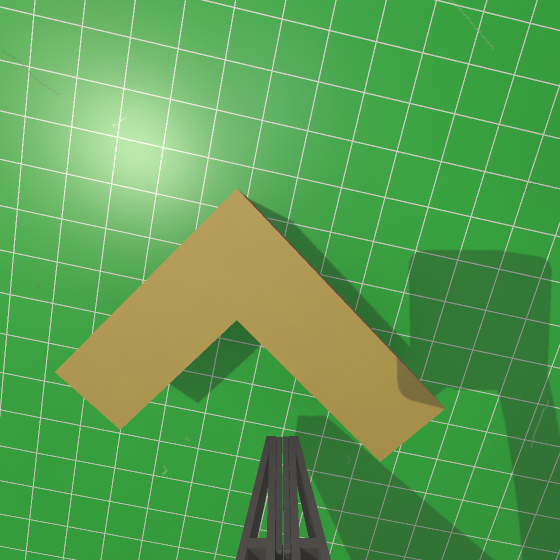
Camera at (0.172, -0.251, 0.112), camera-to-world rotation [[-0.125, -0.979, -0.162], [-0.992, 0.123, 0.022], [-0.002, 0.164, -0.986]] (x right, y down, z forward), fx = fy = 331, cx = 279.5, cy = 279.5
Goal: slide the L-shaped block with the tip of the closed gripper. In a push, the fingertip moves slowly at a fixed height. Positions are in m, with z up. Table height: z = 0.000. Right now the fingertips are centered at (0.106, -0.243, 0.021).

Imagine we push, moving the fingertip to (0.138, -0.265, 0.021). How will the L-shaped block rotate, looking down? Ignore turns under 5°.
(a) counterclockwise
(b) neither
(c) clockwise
a

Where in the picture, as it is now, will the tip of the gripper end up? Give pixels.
(343, 339)

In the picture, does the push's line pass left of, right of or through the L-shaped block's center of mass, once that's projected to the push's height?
Right of it
